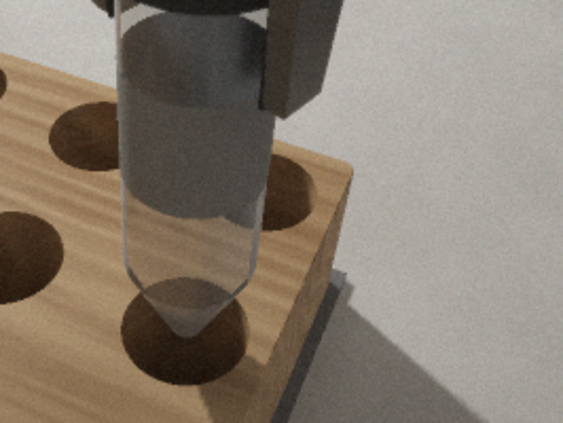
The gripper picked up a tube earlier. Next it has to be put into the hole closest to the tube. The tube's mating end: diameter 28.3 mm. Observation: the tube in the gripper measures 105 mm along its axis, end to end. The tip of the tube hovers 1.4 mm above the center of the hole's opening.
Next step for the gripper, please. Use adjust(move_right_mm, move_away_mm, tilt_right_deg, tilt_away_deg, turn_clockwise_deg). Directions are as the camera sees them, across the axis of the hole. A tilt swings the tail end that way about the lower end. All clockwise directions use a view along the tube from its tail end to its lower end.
adjust(-0.3, -0.1, 0, 0, 0)

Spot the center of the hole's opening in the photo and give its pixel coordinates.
(185,328)

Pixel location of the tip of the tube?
(186,324)

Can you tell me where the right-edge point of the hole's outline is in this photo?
(249,331)

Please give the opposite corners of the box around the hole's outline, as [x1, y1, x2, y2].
[121, 277, 249, 385]

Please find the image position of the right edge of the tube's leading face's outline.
(201,325)

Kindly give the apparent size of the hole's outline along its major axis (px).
129

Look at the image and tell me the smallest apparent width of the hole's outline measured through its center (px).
108

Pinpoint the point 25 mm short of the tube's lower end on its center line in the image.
(189,255)

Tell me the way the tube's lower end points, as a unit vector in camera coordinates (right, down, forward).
[-0.03, 0.74, 0.68]

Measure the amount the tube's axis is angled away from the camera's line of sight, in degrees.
35

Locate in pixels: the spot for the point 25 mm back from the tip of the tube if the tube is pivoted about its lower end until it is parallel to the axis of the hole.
(189,255)

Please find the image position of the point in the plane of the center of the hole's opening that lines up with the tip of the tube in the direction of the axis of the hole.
(186,328)
